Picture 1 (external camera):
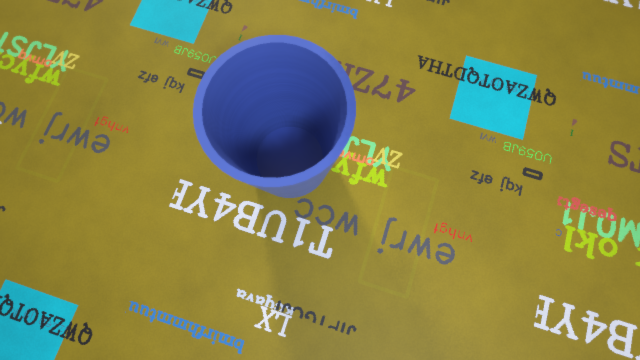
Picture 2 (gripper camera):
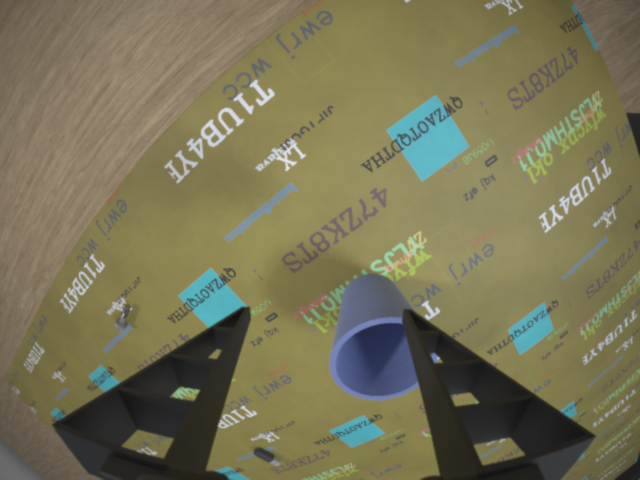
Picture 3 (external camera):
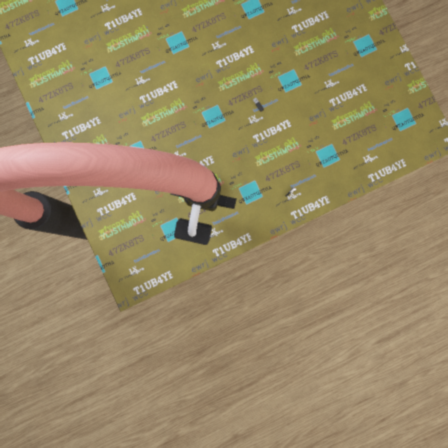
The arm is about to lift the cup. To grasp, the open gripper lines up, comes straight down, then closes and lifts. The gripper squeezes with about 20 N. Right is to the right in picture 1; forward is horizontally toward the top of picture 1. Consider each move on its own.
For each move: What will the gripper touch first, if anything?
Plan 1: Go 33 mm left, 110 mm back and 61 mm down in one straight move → The cup
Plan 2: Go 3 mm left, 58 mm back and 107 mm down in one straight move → The cup
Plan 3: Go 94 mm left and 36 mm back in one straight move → Nothing
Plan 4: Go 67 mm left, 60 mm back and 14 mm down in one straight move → Nothing
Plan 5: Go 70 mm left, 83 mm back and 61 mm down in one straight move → The cup
